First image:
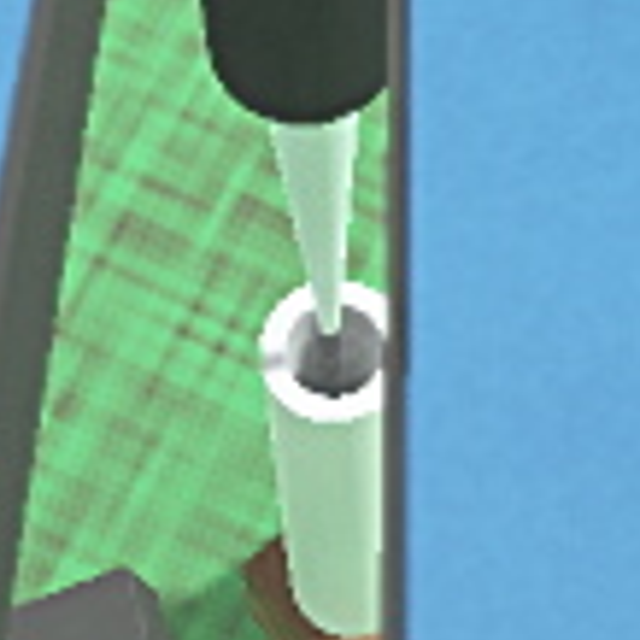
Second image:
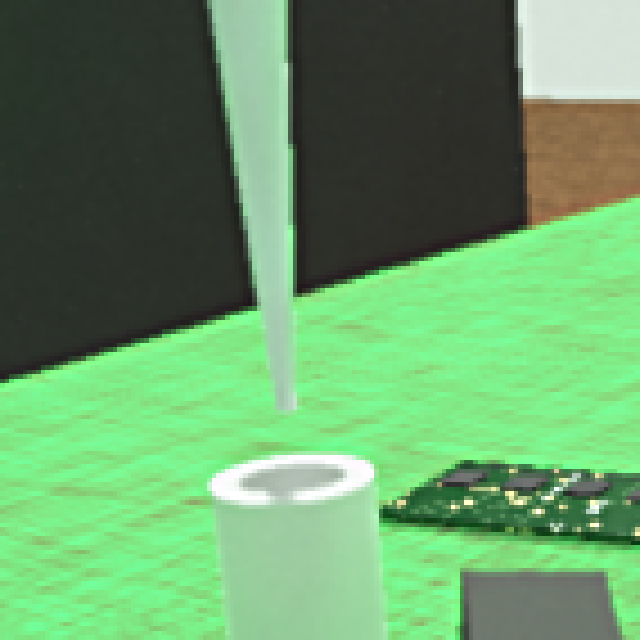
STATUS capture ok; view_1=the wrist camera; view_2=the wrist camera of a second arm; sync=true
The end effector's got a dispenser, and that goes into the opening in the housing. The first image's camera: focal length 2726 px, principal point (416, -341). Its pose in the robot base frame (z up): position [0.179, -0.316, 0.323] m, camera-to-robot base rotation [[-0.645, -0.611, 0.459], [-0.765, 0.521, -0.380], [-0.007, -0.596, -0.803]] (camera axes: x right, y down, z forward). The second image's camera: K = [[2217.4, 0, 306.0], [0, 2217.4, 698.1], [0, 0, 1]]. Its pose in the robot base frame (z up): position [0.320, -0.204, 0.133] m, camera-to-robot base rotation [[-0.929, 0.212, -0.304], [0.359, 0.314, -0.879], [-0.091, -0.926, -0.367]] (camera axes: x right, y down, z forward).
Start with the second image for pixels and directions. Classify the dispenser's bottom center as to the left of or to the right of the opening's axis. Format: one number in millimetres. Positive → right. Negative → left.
0.1
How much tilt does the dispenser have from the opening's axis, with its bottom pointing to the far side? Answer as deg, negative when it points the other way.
0
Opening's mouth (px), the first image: (334, 349)
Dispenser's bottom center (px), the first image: (329, 326)
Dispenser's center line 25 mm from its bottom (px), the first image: (319, 207)
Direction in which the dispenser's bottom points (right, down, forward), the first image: [0.01, 0.59, 0.80]
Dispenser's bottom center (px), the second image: (286, 409)
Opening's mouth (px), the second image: (291, 478)
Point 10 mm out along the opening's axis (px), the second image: (280, 360)
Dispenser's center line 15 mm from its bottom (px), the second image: (269, 226)
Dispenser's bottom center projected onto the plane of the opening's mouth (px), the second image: (293, 478)
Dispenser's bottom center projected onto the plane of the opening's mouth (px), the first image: (331, 351)
